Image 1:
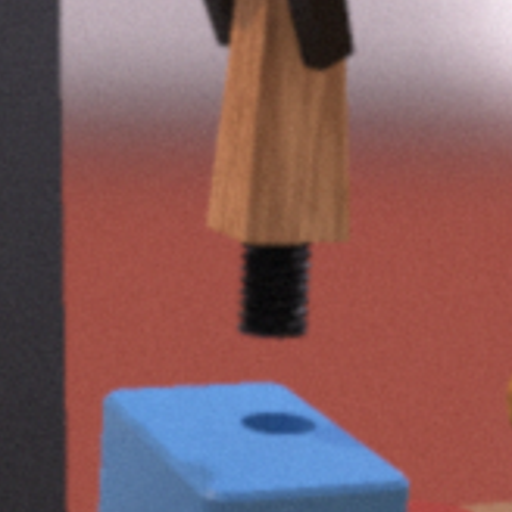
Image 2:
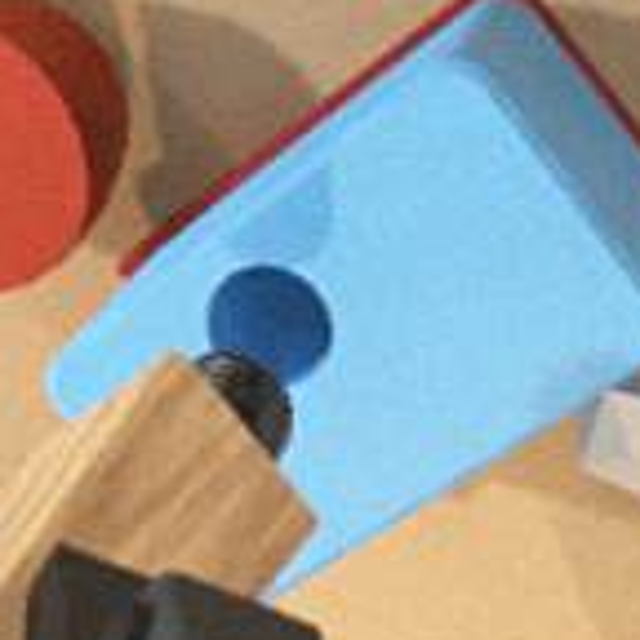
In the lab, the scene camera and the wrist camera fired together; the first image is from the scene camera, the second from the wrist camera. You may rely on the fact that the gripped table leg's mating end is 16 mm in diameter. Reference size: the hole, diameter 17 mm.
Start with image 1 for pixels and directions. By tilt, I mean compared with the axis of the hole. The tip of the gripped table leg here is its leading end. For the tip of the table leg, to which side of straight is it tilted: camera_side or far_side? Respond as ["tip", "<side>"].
["tip", "camera_side"]

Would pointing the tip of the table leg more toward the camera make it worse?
Yes

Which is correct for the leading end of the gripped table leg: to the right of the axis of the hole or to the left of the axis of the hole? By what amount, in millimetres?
left, 2.7 mm
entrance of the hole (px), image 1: (278, 423)
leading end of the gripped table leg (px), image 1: (272, 332)
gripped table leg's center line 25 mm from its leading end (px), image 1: (278, 219)
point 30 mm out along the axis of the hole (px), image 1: (287, 292)
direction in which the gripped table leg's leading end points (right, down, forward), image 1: [-0.06, 0.98, 0.18]
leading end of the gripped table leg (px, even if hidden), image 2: (233, 408)
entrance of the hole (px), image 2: (268, 327)
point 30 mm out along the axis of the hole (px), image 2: (202, 419)
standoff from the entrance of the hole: 20.8 mm
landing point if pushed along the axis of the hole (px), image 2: (276, 345)
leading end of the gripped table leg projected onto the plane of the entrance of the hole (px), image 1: (266, 423)
